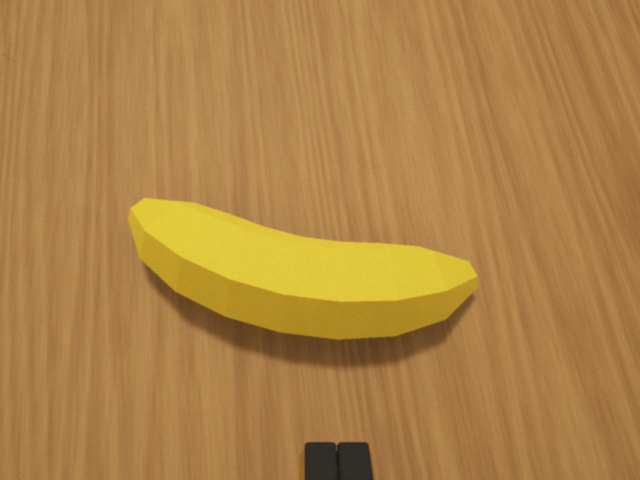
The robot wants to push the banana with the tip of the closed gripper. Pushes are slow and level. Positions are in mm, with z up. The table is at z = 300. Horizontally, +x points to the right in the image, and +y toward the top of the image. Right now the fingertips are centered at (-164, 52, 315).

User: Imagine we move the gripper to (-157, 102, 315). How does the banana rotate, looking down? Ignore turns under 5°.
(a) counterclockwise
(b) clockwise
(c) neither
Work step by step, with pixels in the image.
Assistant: The push goes from (335, 468) to (356, 294).
In the image, it goes mostly up.
The center of mass is at (294, 272).
The push's line passes right of the center of mass.
Pushing up, right of the center of mass, turns it counterclockwise.
Answer: a

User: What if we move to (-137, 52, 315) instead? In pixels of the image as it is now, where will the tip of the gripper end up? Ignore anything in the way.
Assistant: (432, 468)
